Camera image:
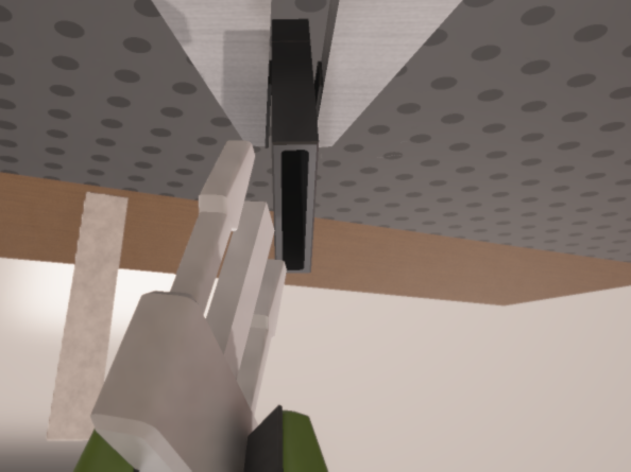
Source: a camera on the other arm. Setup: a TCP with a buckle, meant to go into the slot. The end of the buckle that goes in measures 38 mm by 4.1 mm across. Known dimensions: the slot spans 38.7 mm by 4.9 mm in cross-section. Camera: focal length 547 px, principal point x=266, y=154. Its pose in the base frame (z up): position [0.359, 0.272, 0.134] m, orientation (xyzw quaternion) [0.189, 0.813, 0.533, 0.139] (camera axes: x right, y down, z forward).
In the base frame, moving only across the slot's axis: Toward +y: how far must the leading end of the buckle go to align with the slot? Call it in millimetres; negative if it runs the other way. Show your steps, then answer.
Move to the right ≈ 6.3 mm, along [-0.90, 0.44, -0.03]
Move further from the camera ≈ 11.5 mm, along [0.40, 0.85, 0.34]
y: 6.3 × 0.44 + 11.5 × 0.85 = 12.5 mm
So: 12.5
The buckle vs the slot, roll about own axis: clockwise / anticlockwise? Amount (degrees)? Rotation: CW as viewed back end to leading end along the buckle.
9° anticlockwise
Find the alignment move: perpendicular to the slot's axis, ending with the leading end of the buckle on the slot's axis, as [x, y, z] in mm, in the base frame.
[-1.0, 12.5, 3.8]
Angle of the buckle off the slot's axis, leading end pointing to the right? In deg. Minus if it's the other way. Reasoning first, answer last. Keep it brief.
Leading end at x=259, y=213
30 mm back along its center line: x=210, y=385
If it were straight, that would be at x=256, y=393
The difference has a component of 45.4 px to the left
At about 7.45 px/mm, that's 45.4 / 7.45 = 6.1 mm
Its back end leans asin(6.1 / 30) = 12° that way, so its leading end points to the right
So: 12
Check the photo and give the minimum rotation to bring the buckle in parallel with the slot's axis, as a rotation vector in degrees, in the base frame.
[-6, -9, -4]
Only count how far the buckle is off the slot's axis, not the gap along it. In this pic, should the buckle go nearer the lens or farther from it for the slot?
Farther
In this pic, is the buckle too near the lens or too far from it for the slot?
Too near
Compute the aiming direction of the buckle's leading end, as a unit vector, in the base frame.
[0.00, 0.41, -0.91]
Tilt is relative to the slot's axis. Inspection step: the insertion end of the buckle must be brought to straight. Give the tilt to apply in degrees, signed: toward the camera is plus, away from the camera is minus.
2°
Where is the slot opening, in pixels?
x=294, y=217
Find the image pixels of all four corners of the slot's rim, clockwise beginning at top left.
x=280, y=150, x=309, y=149, x=304, y=270, x=282, y=270
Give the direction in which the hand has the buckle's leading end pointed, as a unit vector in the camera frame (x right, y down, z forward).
[0.21, -0.69, 0.69]
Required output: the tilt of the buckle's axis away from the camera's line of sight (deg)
53
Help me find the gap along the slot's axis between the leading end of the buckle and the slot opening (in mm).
7.6
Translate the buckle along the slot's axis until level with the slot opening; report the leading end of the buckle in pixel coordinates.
x=260, y=180
